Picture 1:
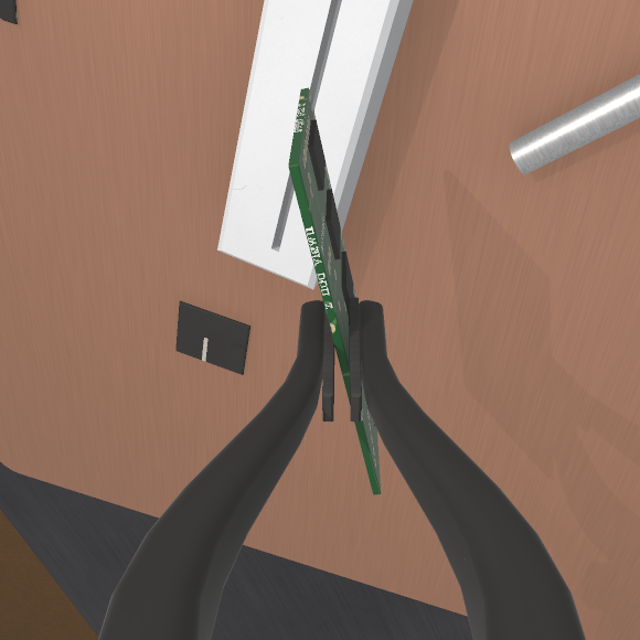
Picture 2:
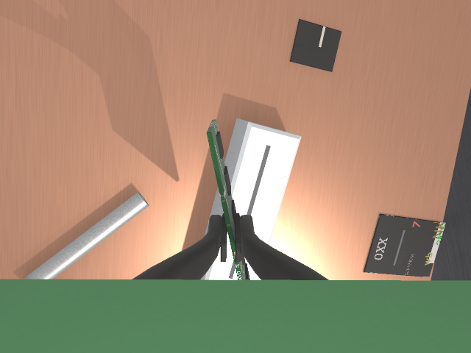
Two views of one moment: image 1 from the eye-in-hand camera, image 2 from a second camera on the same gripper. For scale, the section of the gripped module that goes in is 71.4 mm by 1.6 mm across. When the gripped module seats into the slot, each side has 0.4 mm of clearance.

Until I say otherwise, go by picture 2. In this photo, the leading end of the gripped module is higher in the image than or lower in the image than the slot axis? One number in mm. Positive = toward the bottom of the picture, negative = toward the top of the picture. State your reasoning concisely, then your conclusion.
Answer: Leading end at (231, 201), slot at (249, 213)
Gap along the axis ≈ 28.0 mm
Pushed straight in, it lands at (214, 185)
Its miss has a component of 31.1 px toward the top of the picture
Scale that way ≈ 1.92 px/mm
Offset = 31.1 / 1.92 = 16.2 mm
Answer: -16.2
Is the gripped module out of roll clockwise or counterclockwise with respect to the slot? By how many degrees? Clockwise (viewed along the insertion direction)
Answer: counterclockwise, 27°
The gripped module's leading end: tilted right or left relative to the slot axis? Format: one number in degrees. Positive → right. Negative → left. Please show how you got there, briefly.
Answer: Leading end at (231, 201)
30 mm back along its center line: (231, 226)
If it were straight, that would be at (255, 225)
The difference has a component of 23.4 px left
At about 2.66 px/mm, that's 23.4 / 2.66 = 8.8 mm
Its rear end leans asin(8.8 / 30) = 17° that way, so its leading end points right
Answer: 17
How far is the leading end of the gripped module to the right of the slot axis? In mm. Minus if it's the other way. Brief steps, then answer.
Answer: Leading end at (231, 201), slot at (249, 213)
Gap along the axis ≈ 28.0 mm
Pushed straight in, it lands at (214, 185)
Its miss has a component of 34.6 px left
Scale that way ≈ 1.93 px/mm
Offset = 34.6 / 1.93 = 17.9 mm
Answer: -17.9
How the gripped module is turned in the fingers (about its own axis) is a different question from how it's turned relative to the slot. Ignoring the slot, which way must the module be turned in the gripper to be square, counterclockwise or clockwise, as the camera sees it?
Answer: It must be turned clockwise in the gripper.
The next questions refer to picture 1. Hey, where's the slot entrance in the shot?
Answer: (304, 129)
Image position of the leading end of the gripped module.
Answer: (341, 248)
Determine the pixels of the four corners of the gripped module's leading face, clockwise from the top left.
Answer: (302, 96), (310, 94), (372, 368), (366, 370)
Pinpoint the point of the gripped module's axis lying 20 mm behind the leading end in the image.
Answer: (341, 295)
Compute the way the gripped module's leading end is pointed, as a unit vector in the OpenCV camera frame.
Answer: [0.00, -0.56, 0.83]
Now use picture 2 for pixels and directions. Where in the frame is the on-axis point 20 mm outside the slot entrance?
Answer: (263, 226)
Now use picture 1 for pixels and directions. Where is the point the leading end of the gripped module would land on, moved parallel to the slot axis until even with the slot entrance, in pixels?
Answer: (374, 199)
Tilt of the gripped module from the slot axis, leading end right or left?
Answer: left
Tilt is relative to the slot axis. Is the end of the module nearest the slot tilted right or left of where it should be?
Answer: left
